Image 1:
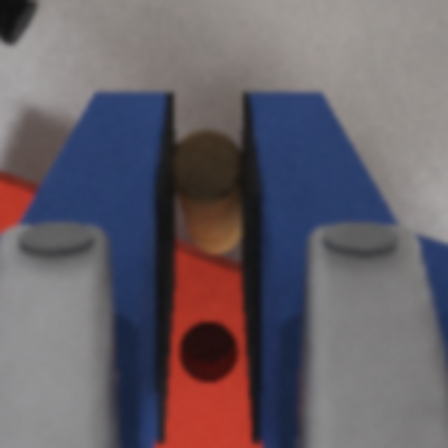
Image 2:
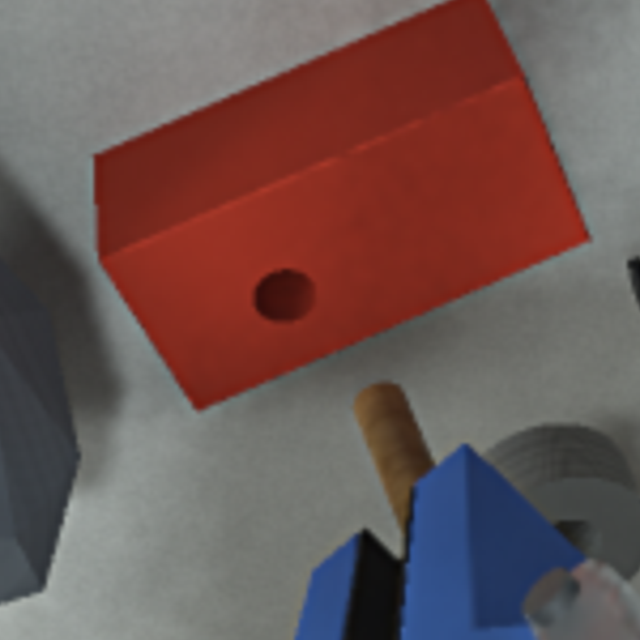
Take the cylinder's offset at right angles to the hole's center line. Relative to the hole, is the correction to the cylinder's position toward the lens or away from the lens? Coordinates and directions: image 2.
Toward the lens
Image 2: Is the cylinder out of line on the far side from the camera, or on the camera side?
On the far side from the camera, 13.2 mm.
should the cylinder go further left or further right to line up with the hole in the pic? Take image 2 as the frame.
further left
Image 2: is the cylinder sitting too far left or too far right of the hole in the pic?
too far right
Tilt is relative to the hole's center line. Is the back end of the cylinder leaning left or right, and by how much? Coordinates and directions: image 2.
Right, 5.6°
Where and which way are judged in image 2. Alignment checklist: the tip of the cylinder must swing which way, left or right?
right
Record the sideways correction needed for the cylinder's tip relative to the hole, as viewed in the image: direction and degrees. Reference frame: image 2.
Right, 5.6°
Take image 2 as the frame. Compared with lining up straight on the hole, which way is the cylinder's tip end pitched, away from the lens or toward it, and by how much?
Toward the lens, 6.0°
